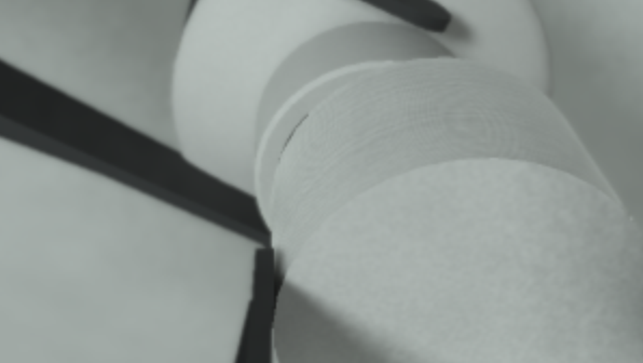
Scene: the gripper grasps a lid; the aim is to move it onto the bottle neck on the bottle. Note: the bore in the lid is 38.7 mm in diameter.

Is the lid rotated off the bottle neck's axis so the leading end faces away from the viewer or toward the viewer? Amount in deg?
toward, 1°
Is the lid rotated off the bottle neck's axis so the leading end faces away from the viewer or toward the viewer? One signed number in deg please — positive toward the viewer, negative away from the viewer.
1
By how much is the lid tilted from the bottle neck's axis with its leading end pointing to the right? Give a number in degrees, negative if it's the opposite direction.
0
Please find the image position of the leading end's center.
(426, 202)
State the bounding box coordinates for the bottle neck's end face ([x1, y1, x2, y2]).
[259, 67, 497, 279]
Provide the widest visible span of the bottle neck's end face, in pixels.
240 px
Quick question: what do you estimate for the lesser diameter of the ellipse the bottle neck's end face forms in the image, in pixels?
209 px
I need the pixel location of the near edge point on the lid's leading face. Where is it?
(392, 63)
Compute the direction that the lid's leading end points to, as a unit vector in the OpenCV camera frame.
[-0.03, -0.48, 0.88]
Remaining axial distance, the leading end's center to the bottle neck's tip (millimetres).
8.7 mm
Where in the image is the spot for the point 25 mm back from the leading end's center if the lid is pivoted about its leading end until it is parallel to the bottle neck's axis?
(458, 310)
